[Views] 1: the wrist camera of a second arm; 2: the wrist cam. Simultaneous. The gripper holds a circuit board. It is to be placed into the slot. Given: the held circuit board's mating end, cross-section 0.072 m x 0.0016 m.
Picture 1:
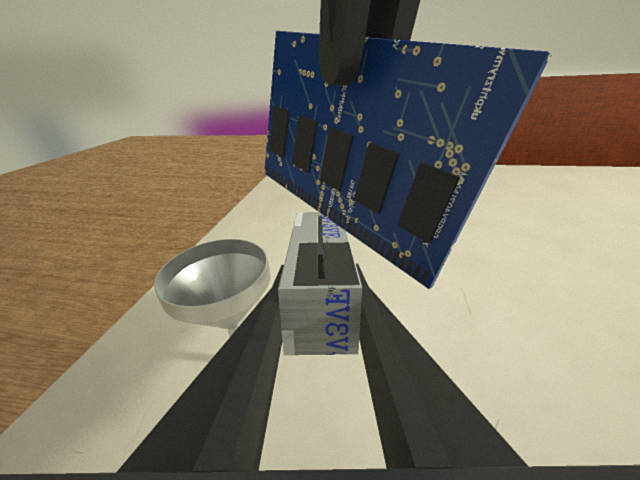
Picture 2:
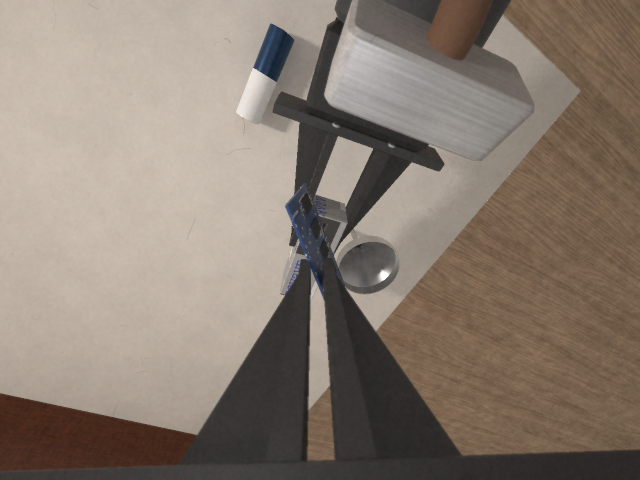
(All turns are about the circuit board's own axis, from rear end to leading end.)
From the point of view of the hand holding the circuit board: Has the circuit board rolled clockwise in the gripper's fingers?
No

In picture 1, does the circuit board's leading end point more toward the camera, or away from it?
Away

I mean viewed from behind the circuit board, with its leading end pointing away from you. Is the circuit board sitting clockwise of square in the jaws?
No
